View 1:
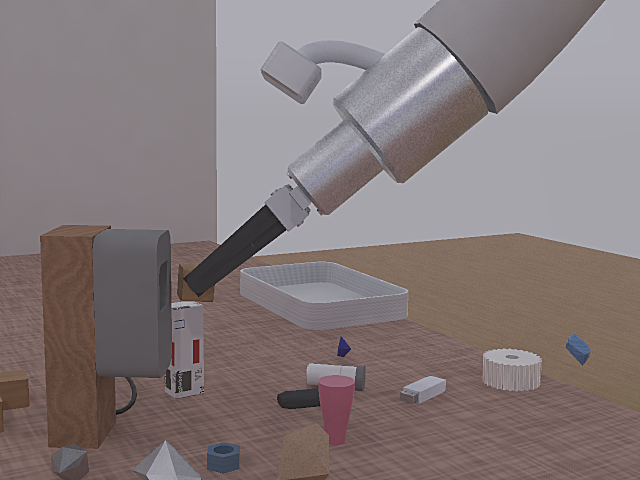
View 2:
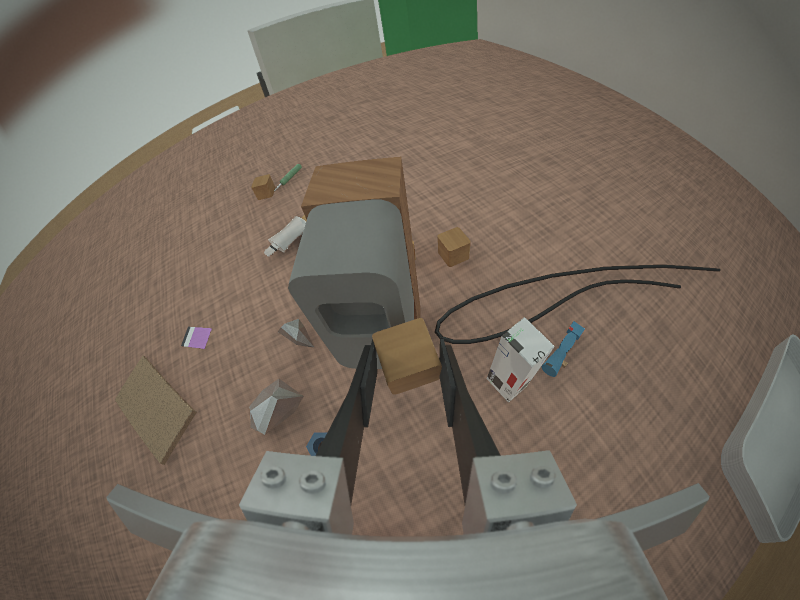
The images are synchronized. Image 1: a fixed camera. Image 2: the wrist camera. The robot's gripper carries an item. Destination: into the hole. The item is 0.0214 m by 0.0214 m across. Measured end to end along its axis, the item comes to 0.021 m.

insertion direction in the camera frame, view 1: [-1.00, -0.02, 0.03]
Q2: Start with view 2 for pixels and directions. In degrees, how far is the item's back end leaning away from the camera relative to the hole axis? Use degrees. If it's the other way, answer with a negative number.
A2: 0.5
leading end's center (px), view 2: [399, 335]
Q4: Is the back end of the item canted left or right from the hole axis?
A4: right
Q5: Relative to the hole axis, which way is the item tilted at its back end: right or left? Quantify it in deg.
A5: right, 19.5 degrees
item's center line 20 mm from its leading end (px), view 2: [415, 379]
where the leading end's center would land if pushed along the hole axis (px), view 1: [170, 282]
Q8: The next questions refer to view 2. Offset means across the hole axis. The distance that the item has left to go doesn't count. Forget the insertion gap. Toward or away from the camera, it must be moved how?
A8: Away from the camera
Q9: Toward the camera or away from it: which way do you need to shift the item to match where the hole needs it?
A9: Away
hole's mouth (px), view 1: [164, 286]
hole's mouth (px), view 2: [354, 321]
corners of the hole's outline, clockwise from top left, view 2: [313, 305], [381, 303], [391, 335], [333, 336]
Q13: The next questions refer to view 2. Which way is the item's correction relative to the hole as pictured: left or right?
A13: Left
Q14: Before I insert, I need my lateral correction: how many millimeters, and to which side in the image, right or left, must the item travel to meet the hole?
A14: 19.5 mm, left
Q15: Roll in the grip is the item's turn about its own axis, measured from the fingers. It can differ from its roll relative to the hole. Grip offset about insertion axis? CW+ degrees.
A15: -4.3°
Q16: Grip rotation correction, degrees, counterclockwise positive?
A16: -4.3°
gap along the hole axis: 6.3 mm
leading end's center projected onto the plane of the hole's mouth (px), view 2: [400, 322]
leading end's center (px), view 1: [180, 282]
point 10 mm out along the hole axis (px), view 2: [352, 342]
